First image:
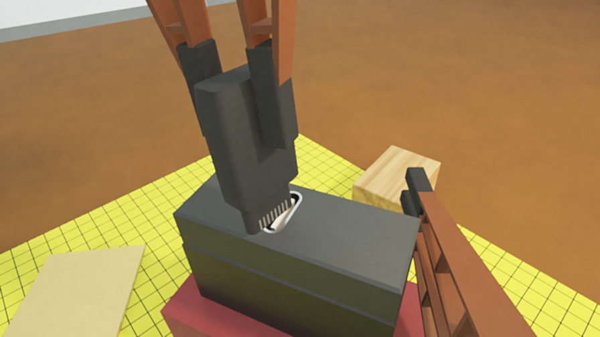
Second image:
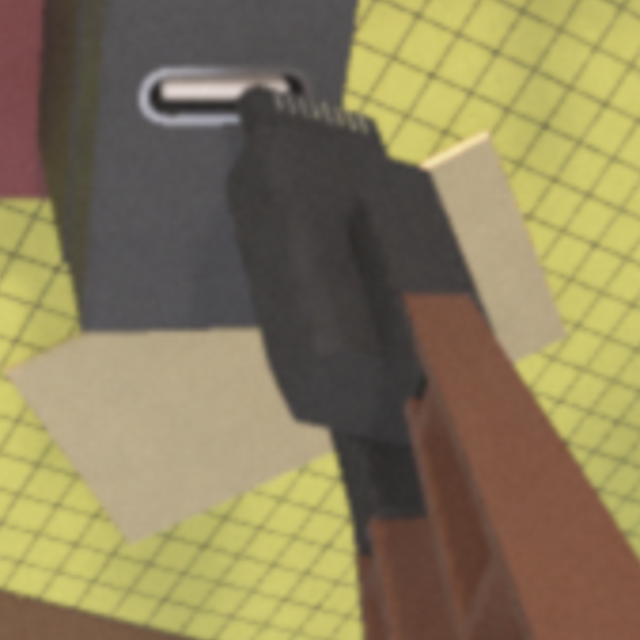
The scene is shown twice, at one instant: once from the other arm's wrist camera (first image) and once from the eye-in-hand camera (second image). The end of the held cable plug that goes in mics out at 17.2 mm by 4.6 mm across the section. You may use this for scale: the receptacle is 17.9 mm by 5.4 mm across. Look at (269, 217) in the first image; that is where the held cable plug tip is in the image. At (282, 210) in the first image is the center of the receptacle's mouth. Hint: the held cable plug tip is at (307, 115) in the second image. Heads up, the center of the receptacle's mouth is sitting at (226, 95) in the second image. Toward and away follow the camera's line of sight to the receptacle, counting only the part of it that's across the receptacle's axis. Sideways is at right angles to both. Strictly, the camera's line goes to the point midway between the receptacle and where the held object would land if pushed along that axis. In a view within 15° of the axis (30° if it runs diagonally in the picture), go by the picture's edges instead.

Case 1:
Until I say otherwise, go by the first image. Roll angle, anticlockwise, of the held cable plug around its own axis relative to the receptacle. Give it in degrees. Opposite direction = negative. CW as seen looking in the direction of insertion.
-17
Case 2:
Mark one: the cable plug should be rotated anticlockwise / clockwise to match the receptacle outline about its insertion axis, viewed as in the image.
anticlockwise
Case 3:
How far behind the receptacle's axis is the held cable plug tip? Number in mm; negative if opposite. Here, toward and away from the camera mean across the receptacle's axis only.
-6.8
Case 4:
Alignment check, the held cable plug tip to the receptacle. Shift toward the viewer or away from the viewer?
away
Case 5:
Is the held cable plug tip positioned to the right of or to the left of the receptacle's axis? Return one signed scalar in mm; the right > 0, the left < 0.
-4.2
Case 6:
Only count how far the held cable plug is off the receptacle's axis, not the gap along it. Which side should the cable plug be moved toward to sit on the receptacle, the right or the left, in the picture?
right
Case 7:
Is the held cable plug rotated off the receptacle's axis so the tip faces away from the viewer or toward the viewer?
toward
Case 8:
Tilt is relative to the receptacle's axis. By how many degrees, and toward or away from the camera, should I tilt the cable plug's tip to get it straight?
5 degrees, away from the camera.
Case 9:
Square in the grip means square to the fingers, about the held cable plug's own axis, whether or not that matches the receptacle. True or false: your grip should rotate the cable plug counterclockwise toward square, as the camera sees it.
True
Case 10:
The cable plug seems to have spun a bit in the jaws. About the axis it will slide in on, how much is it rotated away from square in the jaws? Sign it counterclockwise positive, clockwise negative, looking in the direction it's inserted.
-17°
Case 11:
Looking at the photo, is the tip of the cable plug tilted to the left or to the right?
To the right.
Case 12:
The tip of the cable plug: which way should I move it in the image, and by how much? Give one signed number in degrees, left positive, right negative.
4°
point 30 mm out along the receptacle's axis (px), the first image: (275, 130)
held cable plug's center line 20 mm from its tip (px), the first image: (257, 160)
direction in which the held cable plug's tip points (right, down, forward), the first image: [0.11, 0.82, 0.56]
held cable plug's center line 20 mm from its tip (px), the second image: (347, 234)
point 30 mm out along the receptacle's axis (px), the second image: (290, 251)
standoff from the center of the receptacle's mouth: 4.8 mm
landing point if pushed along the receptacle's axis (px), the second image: (296, 93)
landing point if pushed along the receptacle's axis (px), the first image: (271, 228)
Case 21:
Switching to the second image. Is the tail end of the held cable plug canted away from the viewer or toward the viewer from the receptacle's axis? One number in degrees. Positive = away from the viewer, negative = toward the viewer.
4
